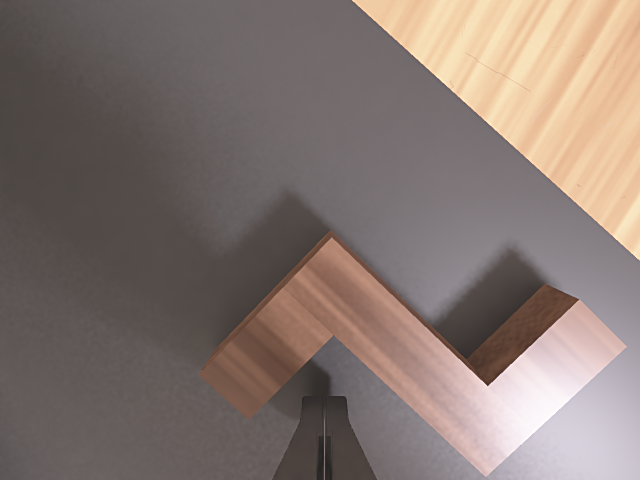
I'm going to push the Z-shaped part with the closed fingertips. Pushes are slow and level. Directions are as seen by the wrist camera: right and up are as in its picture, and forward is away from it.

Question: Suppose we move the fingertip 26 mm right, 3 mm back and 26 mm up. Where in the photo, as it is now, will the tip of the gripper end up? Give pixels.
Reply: (405, 340)

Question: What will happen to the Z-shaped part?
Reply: It slides along with almost no turn.

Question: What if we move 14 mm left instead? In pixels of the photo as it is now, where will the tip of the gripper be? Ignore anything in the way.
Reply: (282, 419)

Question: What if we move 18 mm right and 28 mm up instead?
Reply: (380, 331)
